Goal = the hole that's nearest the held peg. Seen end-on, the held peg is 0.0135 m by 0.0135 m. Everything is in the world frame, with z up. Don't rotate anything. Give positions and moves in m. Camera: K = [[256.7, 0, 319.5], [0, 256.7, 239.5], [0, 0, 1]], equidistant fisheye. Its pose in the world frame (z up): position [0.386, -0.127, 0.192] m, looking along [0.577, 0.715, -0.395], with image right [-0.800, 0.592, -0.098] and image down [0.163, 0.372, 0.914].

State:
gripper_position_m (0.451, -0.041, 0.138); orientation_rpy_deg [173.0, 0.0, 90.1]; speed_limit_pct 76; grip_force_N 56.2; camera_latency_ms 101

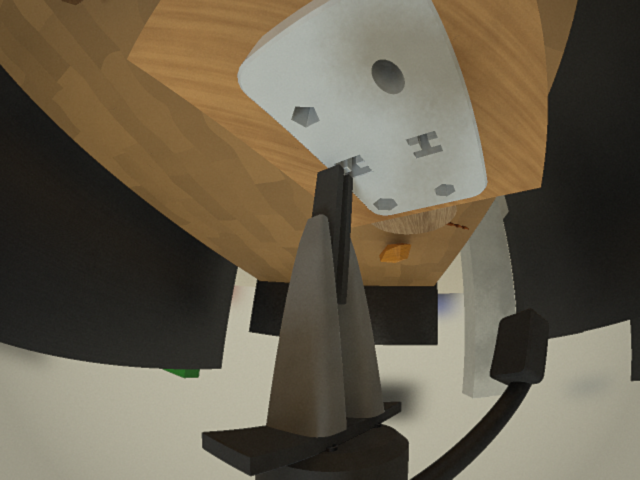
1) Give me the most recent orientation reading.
[173.0, 0.0, 90.1]
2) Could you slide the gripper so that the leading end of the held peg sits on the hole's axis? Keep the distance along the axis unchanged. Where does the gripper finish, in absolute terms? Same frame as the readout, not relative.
(0.440, -0.041, 0.138)
